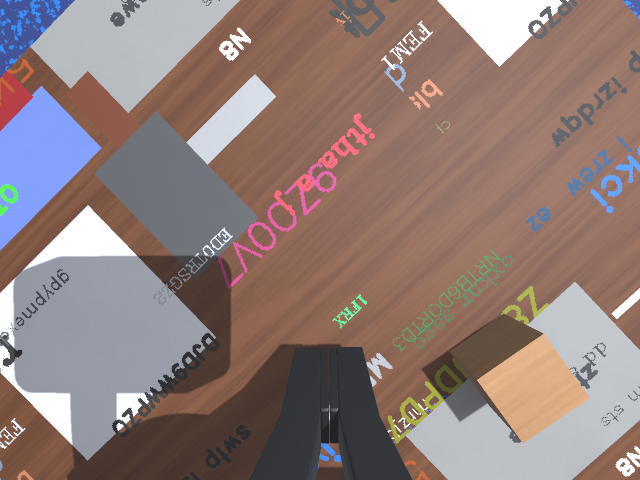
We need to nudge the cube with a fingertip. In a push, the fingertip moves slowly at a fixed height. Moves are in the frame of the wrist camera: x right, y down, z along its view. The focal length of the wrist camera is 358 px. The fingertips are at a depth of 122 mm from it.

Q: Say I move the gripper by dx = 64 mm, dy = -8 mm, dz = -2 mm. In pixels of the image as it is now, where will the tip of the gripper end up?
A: (519, 341)

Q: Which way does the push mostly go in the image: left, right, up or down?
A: right

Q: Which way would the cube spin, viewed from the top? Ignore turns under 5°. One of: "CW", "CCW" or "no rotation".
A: CW

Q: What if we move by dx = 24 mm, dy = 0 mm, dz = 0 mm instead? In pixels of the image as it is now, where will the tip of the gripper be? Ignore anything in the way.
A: (398, 363)

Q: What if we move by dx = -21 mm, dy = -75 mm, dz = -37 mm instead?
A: (244, 101)

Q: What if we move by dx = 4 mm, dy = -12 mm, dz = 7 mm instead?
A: (339, 323)
